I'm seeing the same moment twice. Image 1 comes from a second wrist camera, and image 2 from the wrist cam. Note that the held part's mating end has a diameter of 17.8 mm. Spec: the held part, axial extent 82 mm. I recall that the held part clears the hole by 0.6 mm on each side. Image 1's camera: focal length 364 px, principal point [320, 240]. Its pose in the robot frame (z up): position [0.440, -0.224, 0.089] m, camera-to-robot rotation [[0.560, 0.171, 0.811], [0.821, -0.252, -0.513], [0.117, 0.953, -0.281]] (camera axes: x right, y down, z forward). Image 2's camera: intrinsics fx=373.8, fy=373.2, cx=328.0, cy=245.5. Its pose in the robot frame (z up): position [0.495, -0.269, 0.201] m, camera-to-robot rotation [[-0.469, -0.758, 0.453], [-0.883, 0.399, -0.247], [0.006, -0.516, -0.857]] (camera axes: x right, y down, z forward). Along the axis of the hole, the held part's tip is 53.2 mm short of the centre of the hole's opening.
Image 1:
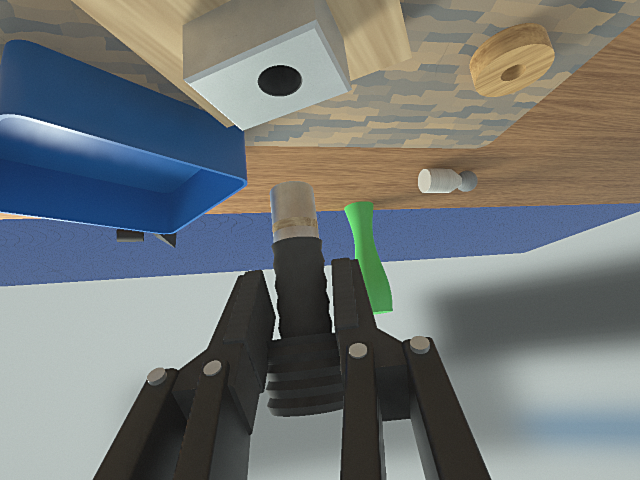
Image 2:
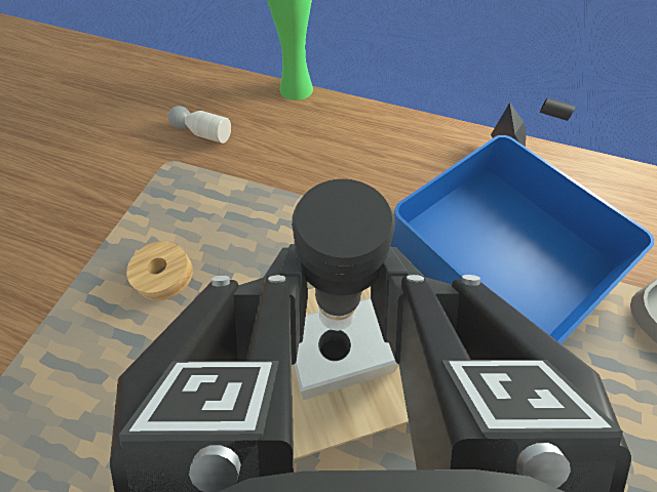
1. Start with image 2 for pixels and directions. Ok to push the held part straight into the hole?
Yes. It's lined up and straight, so slide it straight in.
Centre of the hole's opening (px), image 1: [280, 81]
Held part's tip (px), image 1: [291, 190]
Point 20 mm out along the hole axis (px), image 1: [284, 120]
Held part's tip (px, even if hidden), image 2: [336, 313]
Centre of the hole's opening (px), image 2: [334, 344]
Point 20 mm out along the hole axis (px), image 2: [335, 334]
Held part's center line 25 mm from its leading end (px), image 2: [338, 292]
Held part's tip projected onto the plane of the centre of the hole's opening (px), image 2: [334, 344]
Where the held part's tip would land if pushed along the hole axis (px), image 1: [280, 81]
